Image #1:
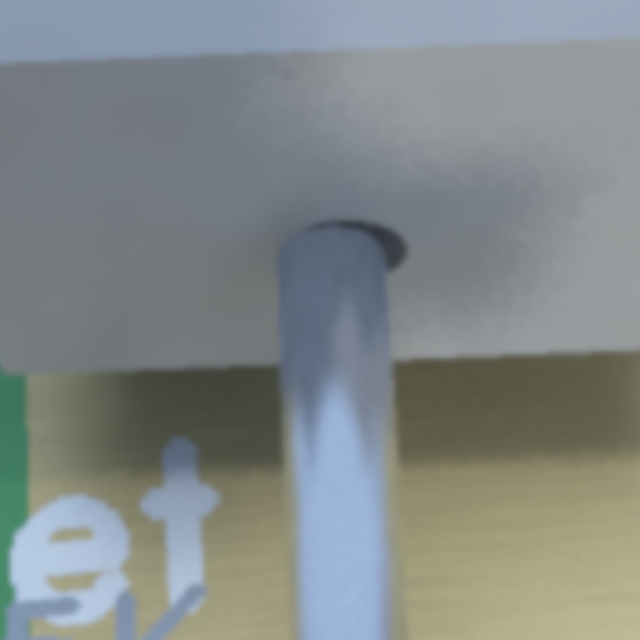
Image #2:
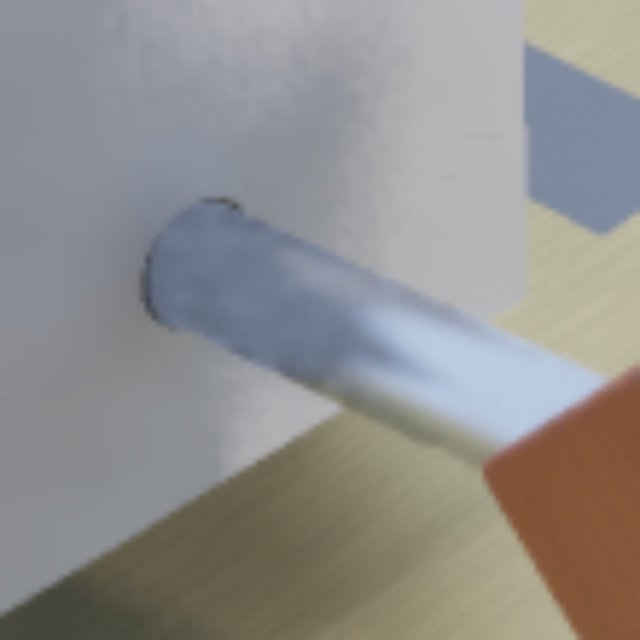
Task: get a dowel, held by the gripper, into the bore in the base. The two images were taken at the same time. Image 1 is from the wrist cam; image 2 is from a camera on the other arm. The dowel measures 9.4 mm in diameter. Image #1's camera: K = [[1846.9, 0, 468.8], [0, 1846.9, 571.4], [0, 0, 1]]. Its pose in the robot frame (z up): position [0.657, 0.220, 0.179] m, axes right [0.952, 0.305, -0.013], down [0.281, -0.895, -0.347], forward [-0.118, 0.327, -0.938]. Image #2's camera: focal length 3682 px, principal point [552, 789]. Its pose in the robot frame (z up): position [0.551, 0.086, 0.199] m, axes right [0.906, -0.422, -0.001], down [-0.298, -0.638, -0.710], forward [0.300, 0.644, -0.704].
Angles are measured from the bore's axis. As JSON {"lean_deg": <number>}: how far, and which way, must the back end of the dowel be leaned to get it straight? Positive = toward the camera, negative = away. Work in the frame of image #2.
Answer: {"lean_deg": -4}

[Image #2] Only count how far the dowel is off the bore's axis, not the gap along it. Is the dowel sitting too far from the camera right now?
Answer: No
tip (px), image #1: [331, 260]
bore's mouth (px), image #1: [348, 251]
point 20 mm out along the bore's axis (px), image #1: [352, 459]
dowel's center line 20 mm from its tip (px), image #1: [340, 458]
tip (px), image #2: [196, 263]
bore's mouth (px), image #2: [196, 263]
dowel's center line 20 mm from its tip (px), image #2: [390, 353]
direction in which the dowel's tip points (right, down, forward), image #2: [-0.73, -0.39, 0.56]
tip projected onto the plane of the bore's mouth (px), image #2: [180, 253]
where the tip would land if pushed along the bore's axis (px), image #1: [331, 242]
